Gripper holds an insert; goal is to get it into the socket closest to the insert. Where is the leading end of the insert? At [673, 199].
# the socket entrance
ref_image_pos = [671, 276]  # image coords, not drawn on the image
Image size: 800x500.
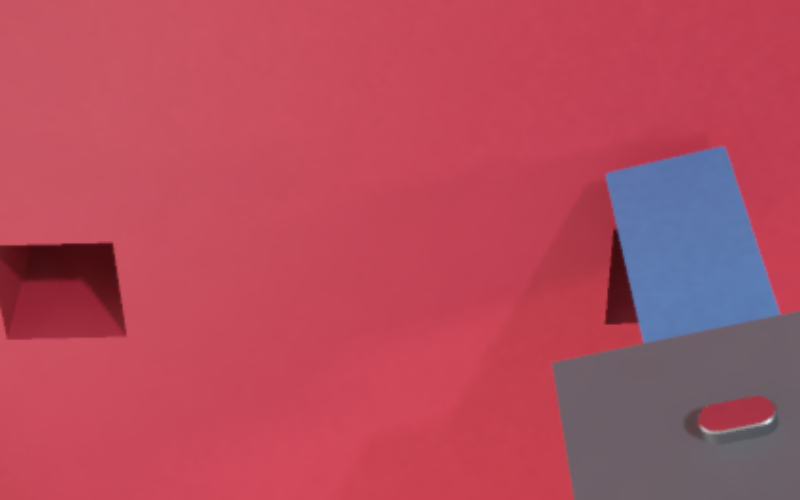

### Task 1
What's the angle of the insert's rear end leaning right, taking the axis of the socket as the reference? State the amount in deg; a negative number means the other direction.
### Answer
-1
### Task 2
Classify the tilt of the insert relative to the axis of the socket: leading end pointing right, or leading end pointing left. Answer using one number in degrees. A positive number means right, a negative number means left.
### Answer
1
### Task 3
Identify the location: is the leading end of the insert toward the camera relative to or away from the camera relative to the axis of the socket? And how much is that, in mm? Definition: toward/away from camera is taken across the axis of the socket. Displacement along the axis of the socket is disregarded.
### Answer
toward, 7.9 mm
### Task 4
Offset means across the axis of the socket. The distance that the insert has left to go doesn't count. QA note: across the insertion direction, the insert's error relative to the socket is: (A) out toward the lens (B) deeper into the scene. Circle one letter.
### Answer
A
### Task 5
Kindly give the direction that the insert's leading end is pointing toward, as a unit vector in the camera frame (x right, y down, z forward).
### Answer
[-0.01, -0.64, 0.77]
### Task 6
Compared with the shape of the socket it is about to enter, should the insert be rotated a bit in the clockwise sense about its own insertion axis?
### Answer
Yes
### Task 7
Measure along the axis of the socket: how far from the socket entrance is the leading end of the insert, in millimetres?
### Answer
1.1 mm
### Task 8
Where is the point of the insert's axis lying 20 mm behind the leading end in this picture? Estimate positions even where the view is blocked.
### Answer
[734, 421]
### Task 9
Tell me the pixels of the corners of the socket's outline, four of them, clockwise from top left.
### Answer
[613, 229], [741, 225], [726, 321], [604, 324]
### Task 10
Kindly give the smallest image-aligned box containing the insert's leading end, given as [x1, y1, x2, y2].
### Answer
[607, 146, 736, 249]
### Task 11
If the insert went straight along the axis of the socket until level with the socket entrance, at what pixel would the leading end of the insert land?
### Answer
[670, 190]
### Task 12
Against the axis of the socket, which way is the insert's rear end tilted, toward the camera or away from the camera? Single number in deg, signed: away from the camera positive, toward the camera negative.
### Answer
5
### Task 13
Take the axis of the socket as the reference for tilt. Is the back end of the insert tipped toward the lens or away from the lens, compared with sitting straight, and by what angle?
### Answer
Away from the lens, 5°
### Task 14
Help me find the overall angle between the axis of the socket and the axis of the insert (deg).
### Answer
5°
